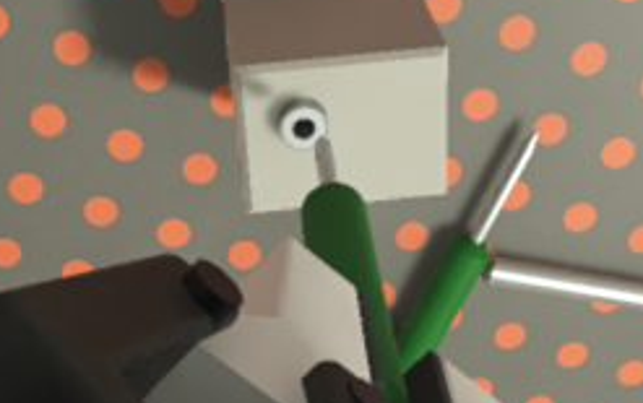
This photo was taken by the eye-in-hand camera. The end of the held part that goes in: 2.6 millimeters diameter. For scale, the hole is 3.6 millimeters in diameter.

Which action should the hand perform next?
Tilt the held part's rear end 5 degrees further from the camera, pivoting on its leading end. Shift the held part 2.2 mm to the left and 1.3 mm further from the camera. Then slide it straight in.
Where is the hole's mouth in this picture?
(304, 128)
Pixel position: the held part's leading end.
(321, 136)
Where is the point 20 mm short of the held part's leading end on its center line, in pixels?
(329, 190)
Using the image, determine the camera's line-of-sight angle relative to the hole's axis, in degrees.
25 degrees
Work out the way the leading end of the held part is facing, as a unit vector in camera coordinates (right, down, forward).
[0.01, -0.48, 0.88]
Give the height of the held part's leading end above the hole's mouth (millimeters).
6.5 mm
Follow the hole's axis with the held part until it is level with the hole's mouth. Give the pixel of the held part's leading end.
(316, 117)
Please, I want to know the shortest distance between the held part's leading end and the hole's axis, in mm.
2.5 mm
